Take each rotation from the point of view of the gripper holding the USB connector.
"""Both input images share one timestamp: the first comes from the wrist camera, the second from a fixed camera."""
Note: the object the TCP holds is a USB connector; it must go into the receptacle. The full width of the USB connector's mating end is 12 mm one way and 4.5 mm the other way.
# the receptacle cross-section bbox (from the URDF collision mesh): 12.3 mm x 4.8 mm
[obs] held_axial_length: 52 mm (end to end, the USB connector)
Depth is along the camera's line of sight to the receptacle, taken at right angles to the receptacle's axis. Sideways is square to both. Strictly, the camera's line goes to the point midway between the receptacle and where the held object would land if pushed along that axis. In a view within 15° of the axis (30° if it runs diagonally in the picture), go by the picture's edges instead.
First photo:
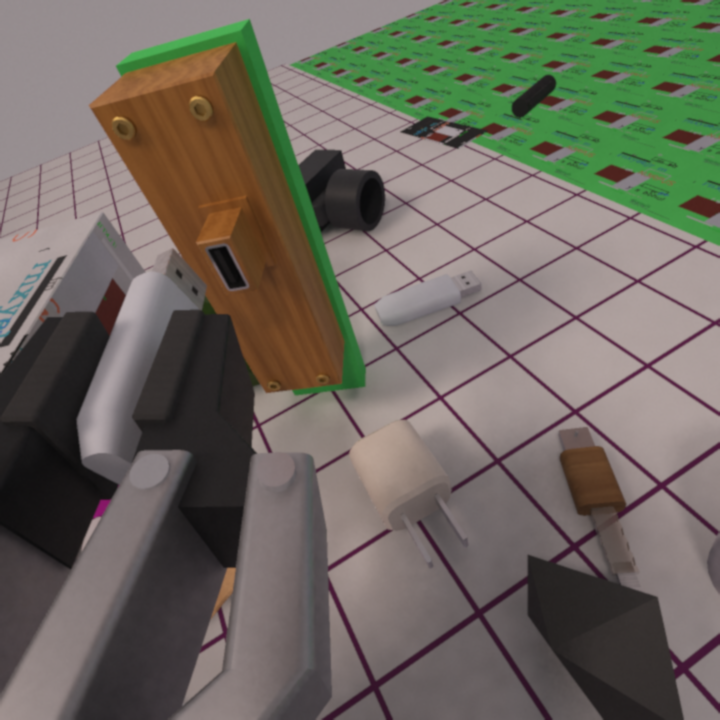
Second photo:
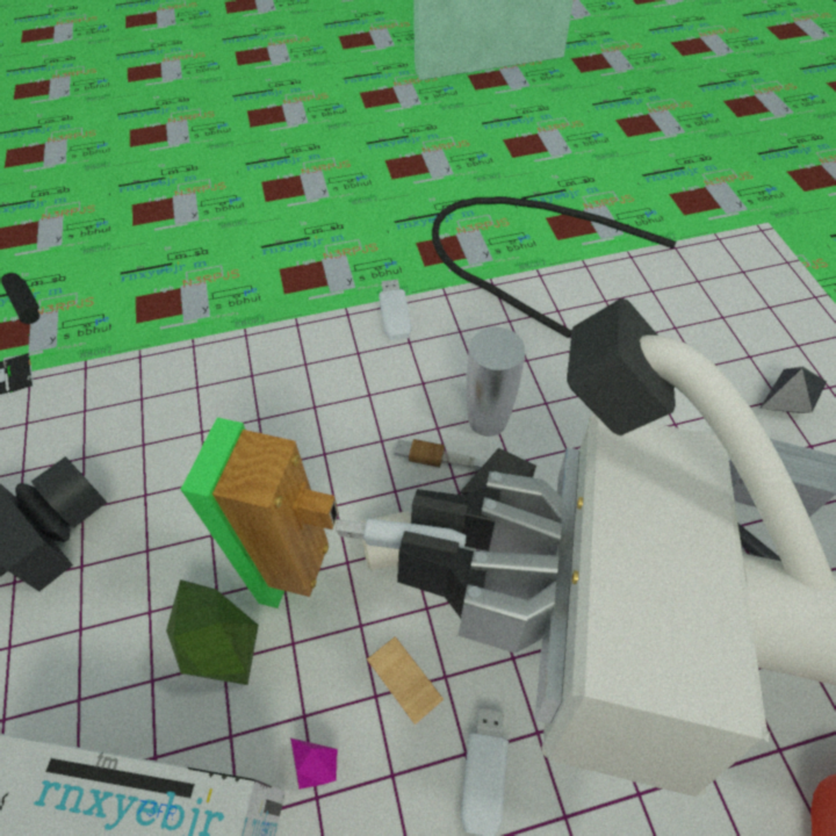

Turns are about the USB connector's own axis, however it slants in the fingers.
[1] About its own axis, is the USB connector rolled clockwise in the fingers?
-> no
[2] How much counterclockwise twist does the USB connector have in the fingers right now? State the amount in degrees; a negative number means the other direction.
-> 22.5
